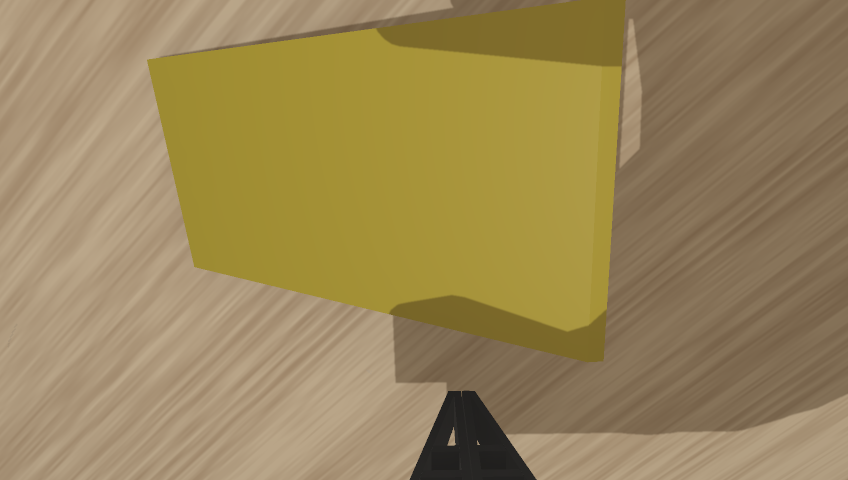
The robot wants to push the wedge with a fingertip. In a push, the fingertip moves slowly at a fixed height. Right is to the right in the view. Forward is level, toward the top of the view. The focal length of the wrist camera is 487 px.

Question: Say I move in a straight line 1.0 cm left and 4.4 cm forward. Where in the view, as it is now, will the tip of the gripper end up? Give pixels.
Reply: [417, 214]

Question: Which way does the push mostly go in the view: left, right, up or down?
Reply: up

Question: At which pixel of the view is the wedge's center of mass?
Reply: [400, 167]

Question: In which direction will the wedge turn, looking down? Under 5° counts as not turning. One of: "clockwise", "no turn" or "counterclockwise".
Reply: no turn

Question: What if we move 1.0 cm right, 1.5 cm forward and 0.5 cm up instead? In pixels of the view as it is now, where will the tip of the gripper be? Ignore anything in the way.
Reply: [514, 361]
